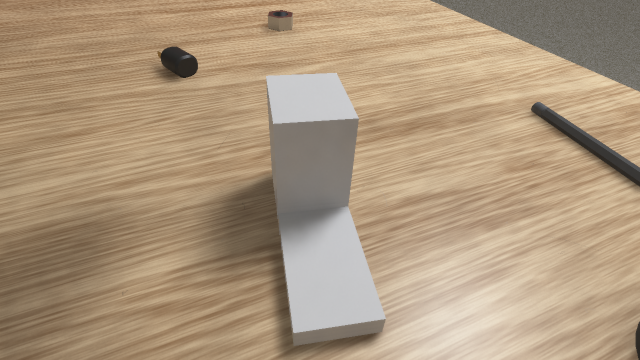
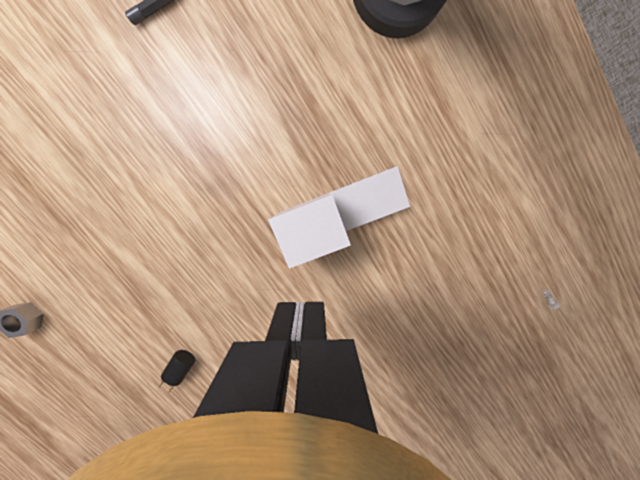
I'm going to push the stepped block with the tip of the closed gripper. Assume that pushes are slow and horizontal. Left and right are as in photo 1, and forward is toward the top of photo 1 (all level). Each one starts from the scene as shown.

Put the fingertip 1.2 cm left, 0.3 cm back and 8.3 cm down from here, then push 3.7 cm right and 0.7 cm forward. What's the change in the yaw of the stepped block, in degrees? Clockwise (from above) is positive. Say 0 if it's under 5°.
15

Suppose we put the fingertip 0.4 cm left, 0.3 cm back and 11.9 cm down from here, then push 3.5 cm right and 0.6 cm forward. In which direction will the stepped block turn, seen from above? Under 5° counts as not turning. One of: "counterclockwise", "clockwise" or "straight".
clockwise

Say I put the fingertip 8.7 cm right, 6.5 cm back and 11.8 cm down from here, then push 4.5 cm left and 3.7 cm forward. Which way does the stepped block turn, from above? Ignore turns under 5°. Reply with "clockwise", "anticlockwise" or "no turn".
clockwise

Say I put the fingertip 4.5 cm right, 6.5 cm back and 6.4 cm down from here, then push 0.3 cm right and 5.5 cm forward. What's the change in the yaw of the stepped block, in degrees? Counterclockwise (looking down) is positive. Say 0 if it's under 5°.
11

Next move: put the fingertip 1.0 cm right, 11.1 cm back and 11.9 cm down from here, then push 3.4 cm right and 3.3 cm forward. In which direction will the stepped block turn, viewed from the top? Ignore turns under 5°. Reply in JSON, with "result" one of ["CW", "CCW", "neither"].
{"result": "CCW"}

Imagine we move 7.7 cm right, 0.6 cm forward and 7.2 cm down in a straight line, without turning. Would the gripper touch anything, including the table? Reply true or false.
true
